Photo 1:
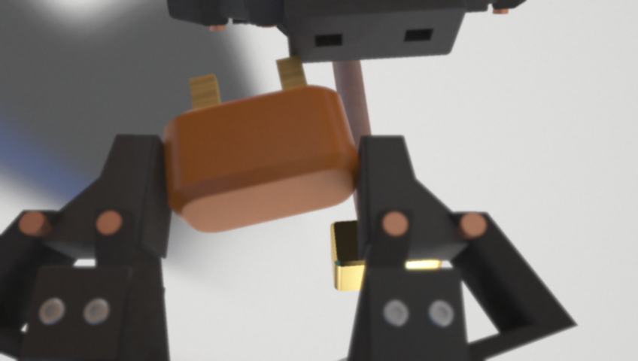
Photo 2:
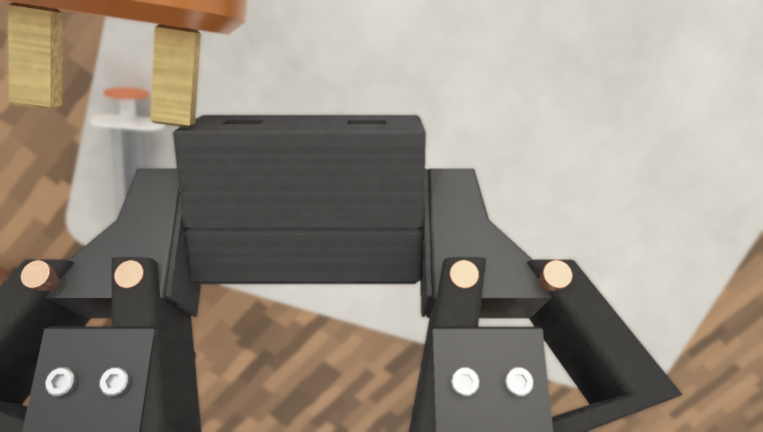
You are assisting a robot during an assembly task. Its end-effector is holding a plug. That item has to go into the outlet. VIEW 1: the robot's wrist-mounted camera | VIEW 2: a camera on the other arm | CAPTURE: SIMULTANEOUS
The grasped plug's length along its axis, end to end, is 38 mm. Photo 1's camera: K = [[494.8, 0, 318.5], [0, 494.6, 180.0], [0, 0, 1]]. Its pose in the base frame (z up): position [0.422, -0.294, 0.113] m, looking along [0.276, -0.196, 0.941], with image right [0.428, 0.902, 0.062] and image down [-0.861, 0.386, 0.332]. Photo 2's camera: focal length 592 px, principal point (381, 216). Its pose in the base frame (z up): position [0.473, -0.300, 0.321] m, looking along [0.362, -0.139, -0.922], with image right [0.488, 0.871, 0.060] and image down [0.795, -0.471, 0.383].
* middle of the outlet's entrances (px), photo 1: (373, 37)
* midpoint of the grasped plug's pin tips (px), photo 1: (246, 70)
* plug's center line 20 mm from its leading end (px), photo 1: (258, 135)
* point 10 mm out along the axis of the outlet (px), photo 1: (378, 71)
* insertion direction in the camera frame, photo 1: [-0.07, -0.91, 0.40]
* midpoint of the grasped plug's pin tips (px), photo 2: (105, 115)
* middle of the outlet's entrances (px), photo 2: (305, 122)
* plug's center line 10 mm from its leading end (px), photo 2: (107, 53)
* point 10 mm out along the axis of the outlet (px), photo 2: (302, 64)
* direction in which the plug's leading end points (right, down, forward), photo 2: [-0.14, 0.96, 0.25]
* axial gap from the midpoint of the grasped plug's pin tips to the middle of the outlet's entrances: 0.22 cm
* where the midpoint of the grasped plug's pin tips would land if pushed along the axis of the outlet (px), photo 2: (107, 129)
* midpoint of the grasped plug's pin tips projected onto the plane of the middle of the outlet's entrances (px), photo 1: (246, 63)
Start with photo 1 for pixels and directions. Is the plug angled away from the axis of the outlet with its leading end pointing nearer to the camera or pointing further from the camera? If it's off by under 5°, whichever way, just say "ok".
ok
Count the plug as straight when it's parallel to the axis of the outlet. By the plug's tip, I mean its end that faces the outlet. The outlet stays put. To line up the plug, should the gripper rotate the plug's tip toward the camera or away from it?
Rotate the tip 4° toward the camera.
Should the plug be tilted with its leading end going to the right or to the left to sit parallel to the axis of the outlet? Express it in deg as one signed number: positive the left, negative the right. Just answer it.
-8
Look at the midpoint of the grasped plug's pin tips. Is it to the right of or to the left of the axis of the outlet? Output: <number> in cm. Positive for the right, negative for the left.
-3.23
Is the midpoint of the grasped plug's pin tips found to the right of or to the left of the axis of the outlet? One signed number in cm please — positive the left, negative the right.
3.23
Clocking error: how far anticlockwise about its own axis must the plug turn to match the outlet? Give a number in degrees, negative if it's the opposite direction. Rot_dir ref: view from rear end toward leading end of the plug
-4
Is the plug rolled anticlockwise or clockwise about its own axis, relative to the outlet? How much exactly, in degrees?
4° anticlockwise
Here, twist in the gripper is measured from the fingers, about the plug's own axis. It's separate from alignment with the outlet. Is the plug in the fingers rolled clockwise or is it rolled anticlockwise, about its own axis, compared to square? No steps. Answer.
anticlockwise
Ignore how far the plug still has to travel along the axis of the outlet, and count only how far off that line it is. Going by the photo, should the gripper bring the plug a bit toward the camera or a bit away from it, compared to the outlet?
A bit toward the camera, 6.3 mm.
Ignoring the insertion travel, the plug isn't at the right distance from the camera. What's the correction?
Bring it closer to the camera.
